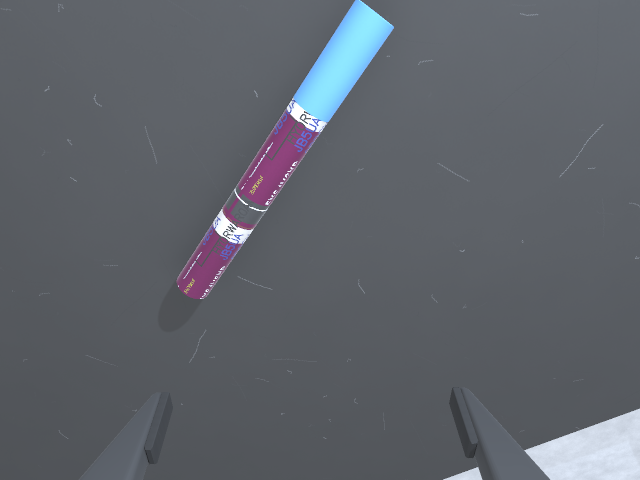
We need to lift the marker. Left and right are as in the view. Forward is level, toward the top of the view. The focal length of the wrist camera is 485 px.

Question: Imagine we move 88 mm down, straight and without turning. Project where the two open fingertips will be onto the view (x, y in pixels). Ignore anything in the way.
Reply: (225, 219) and (394, 218)

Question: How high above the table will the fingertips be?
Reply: 23 mm

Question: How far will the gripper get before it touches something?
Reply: All the way

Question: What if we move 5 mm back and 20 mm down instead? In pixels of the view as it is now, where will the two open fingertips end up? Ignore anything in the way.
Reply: (191, 353) and (430, 350)

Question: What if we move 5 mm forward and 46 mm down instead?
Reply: (204, 271) and (415, 268)

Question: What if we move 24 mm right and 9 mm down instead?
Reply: (275, 368) and (533, 364)

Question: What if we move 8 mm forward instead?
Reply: (166, 376) and (454, 372)
